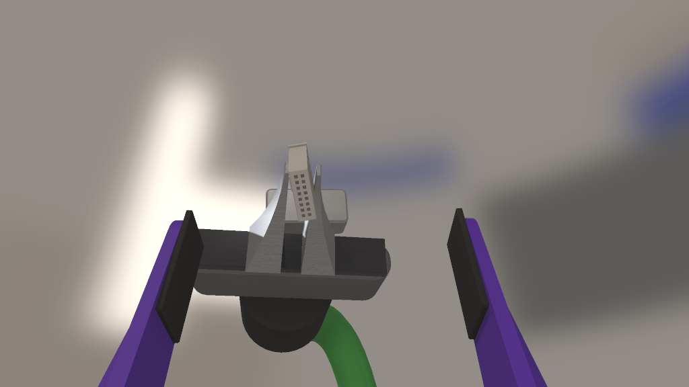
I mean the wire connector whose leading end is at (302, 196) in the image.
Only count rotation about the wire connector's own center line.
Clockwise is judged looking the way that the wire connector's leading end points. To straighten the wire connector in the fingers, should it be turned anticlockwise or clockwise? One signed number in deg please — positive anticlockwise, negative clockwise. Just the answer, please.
14
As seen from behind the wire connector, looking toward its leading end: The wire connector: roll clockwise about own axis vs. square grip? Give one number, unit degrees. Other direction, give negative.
14
